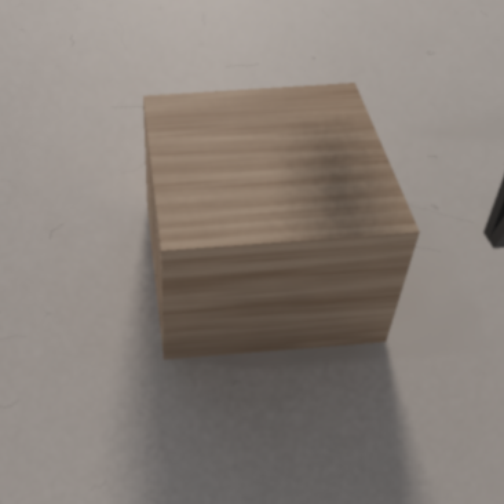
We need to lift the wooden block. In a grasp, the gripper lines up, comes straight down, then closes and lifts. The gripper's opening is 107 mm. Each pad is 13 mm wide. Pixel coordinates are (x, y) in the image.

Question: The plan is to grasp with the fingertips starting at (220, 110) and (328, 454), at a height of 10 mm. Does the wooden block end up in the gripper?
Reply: Yes
